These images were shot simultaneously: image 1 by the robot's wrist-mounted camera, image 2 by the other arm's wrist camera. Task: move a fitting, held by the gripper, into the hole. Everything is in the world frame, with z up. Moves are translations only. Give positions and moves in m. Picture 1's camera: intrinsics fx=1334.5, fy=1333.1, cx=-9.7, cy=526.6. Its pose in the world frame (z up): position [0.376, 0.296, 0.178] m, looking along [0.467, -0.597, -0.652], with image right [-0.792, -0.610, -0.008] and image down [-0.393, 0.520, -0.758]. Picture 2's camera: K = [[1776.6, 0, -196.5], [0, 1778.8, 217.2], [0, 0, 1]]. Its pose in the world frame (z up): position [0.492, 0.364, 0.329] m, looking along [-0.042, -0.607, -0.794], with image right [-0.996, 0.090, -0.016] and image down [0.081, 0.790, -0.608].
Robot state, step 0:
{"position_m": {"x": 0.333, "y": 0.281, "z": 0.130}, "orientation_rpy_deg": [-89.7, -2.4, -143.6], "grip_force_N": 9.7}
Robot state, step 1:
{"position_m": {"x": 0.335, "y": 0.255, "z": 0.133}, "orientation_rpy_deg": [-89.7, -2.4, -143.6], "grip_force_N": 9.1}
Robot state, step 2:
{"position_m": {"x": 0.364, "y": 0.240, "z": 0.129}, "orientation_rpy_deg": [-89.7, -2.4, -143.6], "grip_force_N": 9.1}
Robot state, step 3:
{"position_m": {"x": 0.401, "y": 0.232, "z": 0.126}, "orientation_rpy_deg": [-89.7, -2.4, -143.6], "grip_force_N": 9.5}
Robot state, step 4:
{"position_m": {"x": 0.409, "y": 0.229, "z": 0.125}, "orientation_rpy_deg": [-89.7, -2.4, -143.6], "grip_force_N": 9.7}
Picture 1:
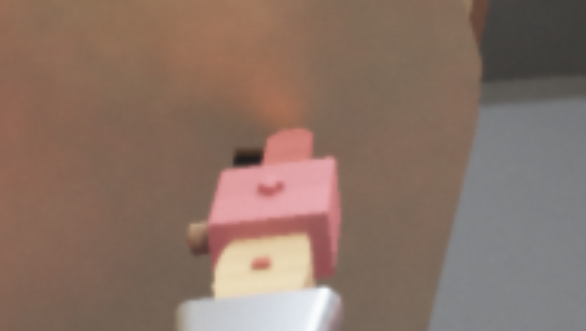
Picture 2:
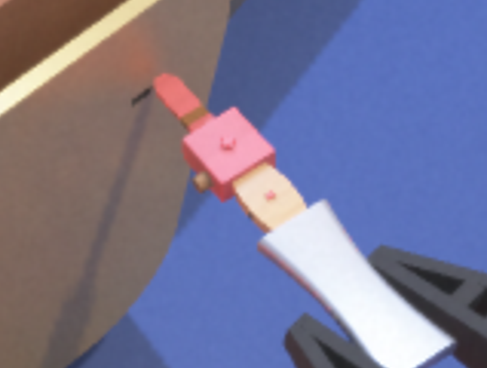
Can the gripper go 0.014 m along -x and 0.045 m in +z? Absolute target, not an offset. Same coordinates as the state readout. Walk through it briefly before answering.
Now at {"x": 0.409, "y": 0.229, "z": 0.125}
Move by {"x": -0.014, "y": 0.000, "z": 0.045}
x: 0.409 - 0.014 = 0.395
y: 0.229 + 0.000 = 0.229
z: 0.125 + 0.045 = 0.170
=> {"x": 0.395, "y": 0.229, "z": 0.170}
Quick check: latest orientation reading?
[-89.7, -2.4, -143.6]
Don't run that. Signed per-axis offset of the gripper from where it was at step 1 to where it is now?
{"x": 0.074, "y": -0.026, "z": -0.008}
